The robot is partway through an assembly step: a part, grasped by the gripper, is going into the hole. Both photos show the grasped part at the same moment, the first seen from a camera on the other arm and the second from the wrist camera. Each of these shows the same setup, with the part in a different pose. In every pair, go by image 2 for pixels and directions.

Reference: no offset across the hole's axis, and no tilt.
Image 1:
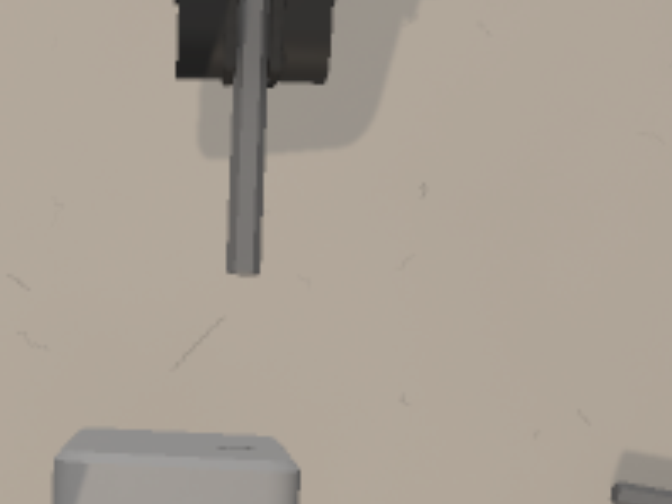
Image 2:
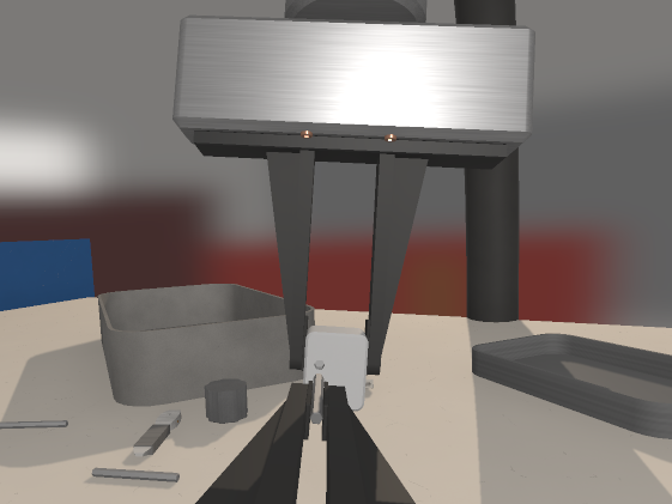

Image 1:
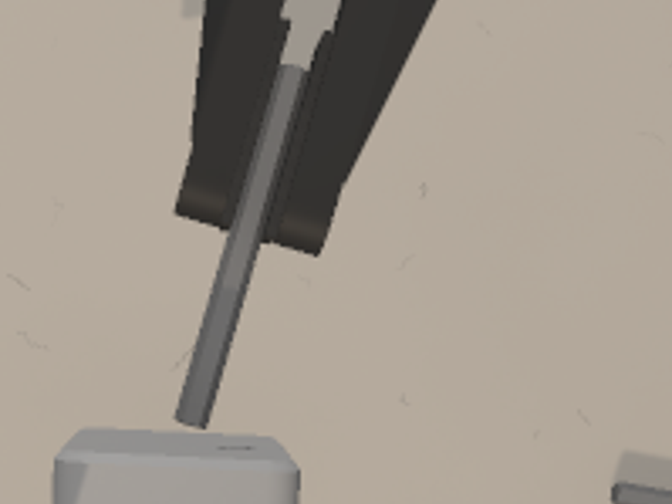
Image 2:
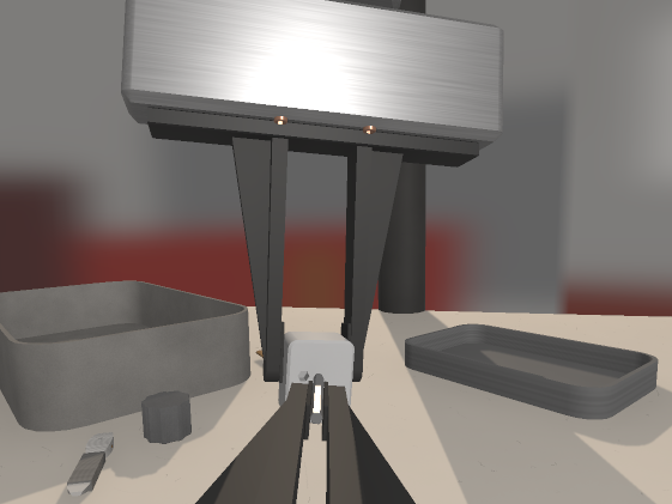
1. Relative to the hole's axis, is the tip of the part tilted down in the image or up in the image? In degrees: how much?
down, 1°
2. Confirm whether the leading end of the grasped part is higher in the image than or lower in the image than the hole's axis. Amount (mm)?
0 mm

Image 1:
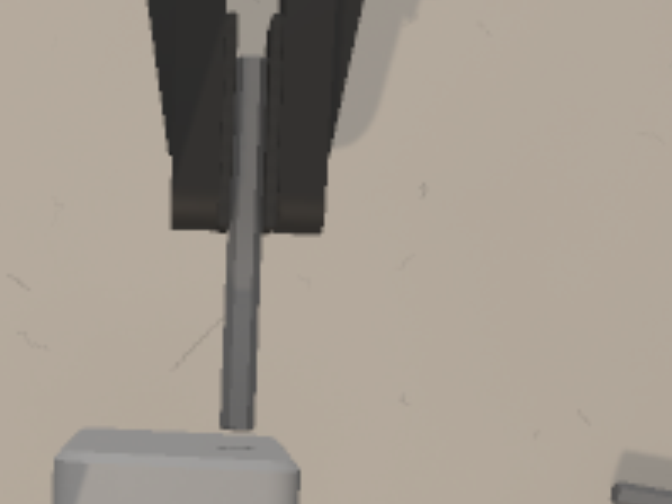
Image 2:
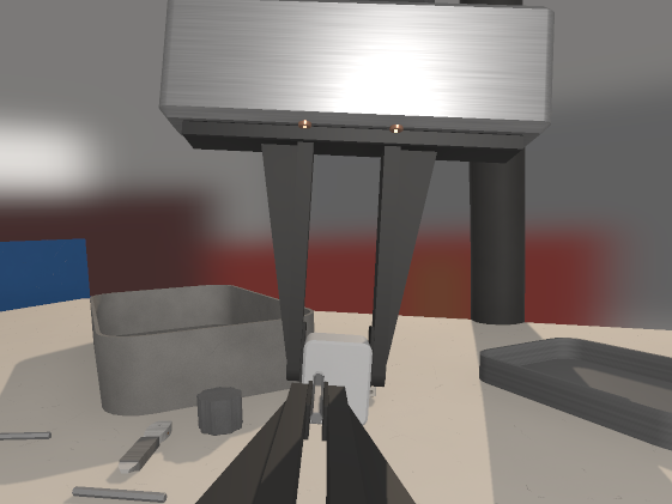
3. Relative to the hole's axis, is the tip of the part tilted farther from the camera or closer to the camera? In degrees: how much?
0°
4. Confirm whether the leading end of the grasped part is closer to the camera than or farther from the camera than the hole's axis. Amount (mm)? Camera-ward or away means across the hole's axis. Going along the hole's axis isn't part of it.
0 mm

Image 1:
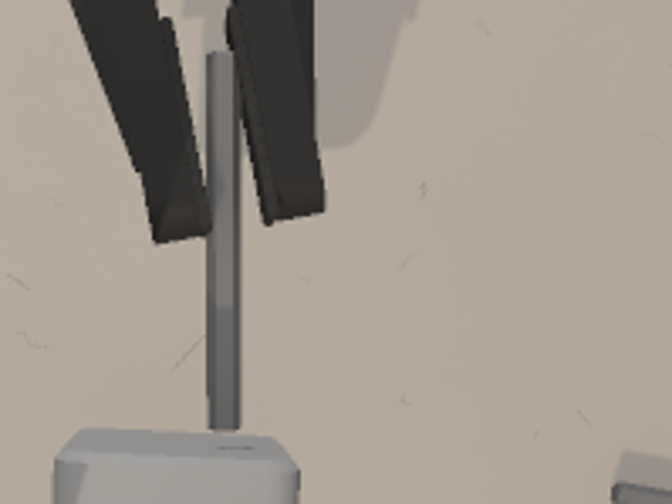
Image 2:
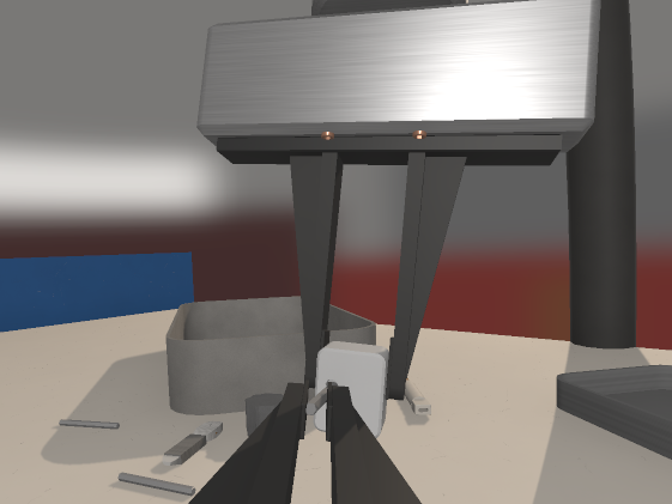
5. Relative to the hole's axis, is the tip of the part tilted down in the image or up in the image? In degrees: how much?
down, 6°
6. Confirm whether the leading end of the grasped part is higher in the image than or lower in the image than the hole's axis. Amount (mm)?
0 mm
